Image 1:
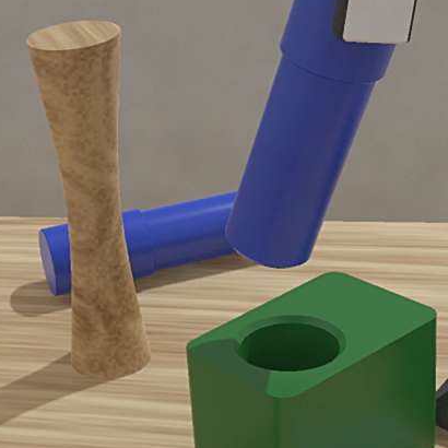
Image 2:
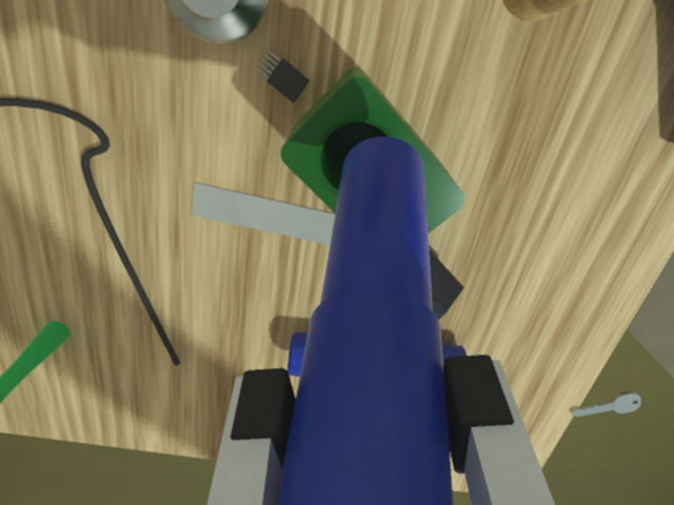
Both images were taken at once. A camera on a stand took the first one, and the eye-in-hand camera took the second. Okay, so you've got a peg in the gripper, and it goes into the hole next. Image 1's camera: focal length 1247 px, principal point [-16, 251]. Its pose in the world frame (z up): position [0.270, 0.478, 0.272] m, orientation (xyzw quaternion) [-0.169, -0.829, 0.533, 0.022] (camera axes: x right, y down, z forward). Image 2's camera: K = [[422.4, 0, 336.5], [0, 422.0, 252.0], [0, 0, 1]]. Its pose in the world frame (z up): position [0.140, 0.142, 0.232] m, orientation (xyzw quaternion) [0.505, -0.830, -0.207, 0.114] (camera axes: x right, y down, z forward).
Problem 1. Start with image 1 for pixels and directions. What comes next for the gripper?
Tilt the peg's back end 19° left and 5° away from the camera, pivoting on its leading end. Shift the peg 5.9 mm right and 8.2 mm towards the camera. Then slide it straight in.
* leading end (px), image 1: [266, 246]
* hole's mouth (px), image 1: [289, 342]
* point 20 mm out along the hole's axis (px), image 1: [286, 288]
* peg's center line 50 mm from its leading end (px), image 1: [313, 111]
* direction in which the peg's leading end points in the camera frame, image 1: [-0.16, 0.82, 0.55]
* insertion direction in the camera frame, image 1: [0.14, 0.89, 0.43]
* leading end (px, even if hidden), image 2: [383, 169]
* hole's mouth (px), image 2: [357, 161]
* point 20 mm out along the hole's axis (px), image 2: [358, 175]
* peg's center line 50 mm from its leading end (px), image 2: [377, 275]
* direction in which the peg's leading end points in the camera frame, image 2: [0.11, -0.72, 0.69]
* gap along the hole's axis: 31.5 mm
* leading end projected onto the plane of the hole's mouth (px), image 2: [377, 148]
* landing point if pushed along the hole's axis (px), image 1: [270, 330]
